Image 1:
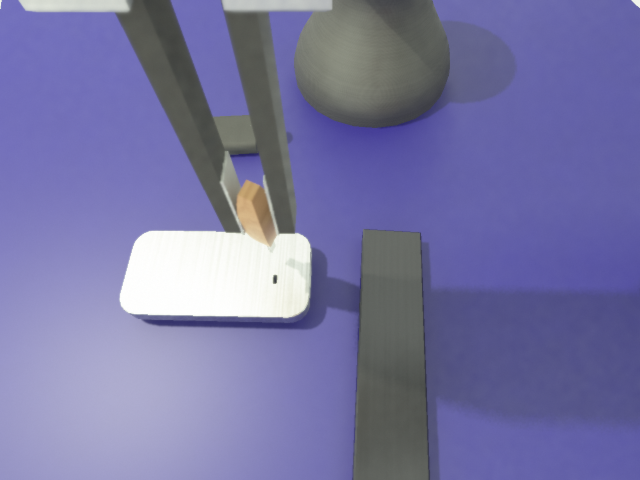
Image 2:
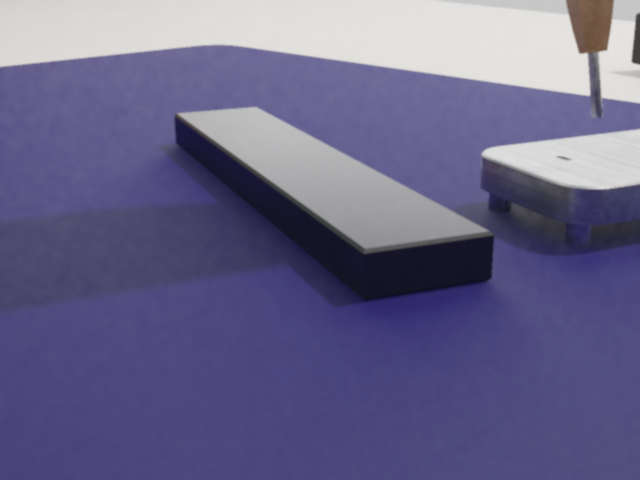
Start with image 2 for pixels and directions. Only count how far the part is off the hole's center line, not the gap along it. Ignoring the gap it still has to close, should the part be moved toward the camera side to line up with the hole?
No
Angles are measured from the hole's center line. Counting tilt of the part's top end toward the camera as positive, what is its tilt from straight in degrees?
-8°
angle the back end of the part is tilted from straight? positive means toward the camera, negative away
-8°
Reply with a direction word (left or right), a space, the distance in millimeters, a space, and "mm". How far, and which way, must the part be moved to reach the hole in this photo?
left 6 mm
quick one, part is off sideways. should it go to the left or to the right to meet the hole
to the left
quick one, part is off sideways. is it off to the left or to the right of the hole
to the right
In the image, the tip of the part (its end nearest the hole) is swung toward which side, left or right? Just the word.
right
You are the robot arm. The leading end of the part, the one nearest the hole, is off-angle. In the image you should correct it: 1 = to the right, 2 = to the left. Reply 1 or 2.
2
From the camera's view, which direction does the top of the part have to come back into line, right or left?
Right
